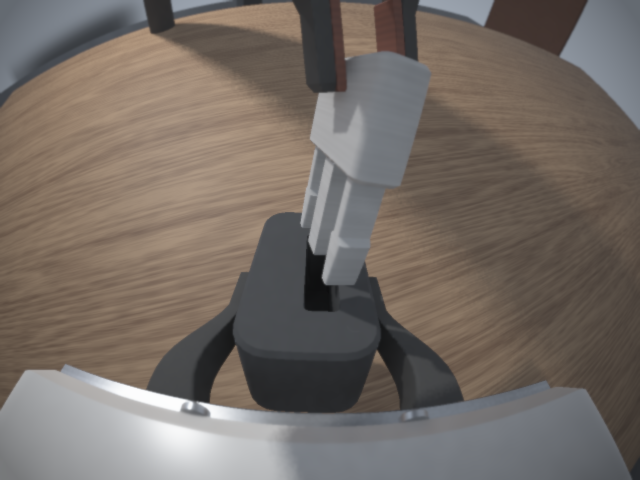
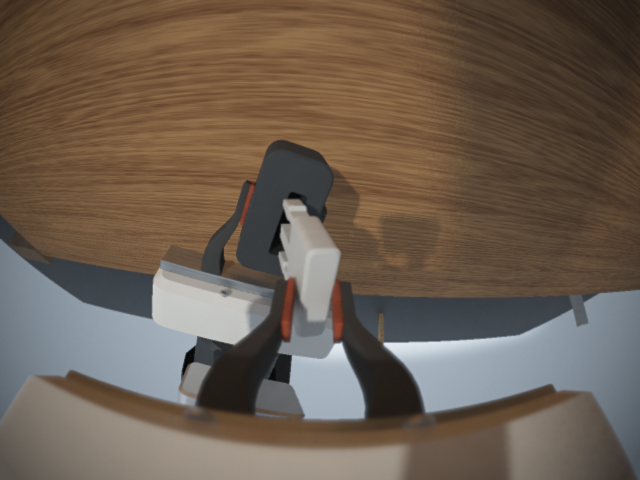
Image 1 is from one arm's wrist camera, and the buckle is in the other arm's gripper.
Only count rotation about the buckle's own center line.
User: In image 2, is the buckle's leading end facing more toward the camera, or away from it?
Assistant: Away

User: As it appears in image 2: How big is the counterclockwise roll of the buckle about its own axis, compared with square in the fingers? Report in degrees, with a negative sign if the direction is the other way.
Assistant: -6.2

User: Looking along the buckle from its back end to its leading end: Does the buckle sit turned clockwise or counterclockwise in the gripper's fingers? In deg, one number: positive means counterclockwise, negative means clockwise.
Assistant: -6.2

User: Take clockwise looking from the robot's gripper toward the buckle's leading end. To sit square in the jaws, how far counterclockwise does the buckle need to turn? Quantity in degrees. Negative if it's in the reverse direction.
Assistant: 6.2
